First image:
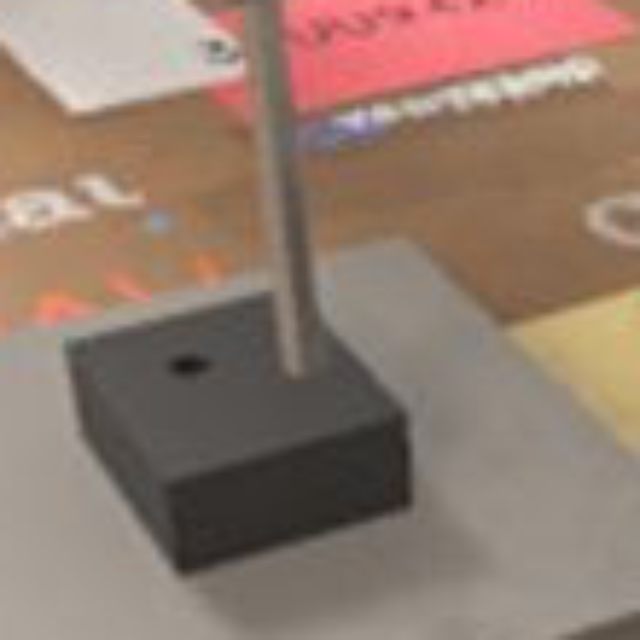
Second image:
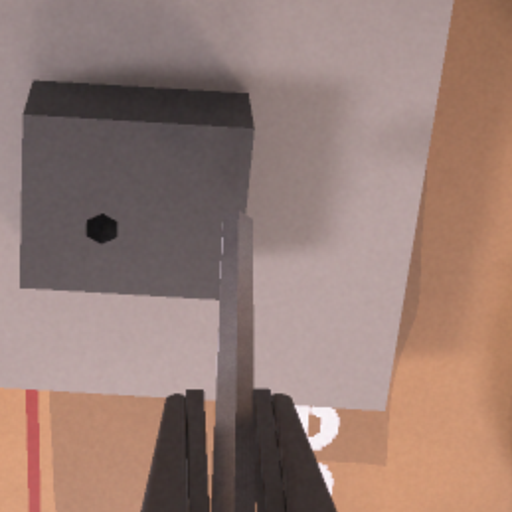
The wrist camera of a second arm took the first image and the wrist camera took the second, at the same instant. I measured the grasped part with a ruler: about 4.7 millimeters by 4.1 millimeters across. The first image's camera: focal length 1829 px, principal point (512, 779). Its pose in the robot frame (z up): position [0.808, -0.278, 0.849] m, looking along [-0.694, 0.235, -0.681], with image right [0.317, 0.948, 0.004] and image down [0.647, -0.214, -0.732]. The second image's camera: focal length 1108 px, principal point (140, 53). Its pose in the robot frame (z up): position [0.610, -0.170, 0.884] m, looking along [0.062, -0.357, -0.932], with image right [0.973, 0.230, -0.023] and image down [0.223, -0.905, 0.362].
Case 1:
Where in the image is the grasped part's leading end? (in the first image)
(305, 368)

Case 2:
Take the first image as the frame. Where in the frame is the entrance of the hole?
(190, 365)

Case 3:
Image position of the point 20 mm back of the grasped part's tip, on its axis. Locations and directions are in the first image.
(282, 185)

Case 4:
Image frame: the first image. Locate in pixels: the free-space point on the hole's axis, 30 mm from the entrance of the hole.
(156, 108)

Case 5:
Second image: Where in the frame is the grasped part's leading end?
(237, 224)

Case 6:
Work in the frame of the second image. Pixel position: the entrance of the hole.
(101, 228)

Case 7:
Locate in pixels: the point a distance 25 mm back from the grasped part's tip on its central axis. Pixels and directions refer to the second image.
(235, 332)

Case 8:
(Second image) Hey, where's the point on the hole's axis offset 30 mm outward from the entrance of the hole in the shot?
(88, 353)

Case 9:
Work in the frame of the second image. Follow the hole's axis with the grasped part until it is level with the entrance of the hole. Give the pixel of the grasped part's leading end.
(234, 197)

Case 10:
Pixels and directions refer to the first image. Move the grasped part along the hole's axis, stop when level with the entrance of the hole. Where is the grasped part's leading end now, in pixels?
(310, 430)

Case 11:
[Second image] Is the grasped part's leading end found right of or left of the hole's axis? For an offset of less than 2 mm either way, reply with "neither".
Right

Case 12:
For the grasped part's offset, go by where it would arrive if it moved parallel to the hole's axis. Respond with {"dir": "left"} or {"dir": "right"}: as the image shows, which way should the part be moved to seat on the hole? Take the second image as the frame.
{"dir": "left"}

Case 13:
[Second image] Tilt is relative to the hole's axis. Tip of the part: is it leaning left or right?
Right.

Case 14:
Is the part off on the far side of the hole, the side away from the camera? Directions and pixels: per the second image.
No

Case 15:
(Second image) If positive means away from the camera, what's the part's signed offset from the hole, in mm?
-5.3 mm

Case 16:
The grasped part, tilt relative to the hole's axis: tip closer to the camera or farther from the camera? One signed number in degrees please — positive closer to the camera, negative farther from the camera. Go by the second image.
0.6

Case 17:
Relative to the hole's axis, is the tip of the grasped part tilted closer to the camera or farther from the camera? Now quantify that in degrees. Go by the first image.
3.3° closer

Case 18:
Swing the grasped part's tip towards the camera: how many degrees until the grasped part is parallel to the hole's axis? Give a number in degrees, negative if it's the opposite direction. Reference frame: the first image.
-3.3

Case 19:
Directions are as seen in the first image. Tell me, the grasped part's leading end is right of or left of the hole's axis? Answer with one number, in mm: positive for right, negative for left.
12.5

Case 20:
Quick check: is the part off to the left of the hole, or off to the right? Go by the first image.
It's off to the right.
